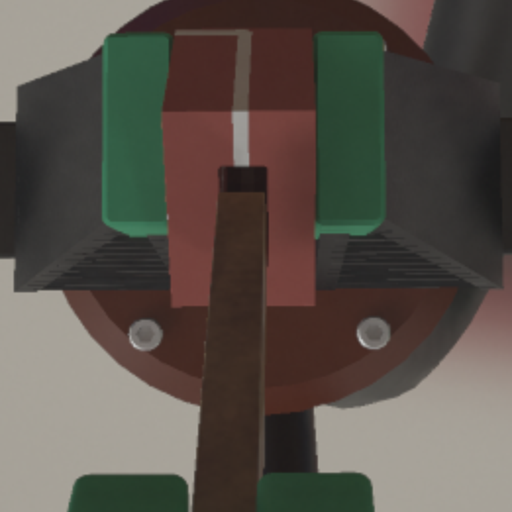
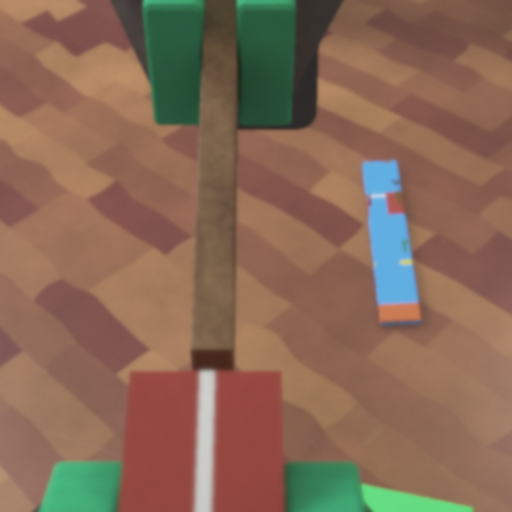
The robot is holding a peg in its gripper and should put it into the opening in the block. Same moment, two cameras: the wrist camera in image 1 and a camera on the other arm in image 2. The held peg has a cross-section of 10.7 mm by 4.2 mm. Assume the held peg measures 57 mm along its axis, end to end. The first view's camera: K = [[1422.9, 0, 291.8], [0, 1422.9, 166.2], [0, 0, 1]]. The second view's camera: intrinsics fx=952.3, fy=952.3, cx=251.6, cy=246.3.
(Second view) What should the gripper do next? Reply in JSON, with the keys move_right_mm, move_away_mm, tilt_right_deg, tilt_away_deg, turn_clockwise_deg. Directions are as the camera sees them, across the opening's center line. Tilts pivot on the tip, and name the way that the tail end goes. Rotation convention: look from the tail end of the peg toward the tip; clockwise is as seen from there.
{"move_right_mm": 0.0, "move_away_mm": 0.0, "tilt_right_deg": 0, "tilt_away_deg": 0, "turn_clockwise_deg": 0}
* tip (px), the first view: (242, 244)
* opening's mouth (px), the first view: (243, 218)
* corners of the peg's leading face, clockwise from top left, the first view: (217, 192), (265, 192), (266, 293), (221, 294)
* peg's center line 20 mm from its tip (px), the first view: (236, 376)
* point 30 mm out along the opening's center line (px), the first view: (234, 418)
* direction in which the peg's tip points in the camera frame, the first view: [-0.01, -0.47, 0.88]
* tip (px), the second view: (213, 374)
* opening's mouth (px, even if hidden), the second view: (212, 416)
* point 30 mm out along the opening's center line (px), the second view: (218, 181)
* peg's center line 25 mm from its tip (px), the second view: (218, 183)
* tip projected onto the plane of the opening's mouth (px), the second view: (212, 416)
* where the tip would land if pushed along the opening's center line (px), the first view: (243, 218)

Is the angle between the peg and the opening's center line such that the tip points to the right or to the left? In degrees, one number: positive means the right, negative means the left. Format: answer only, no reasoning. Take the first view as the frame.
0
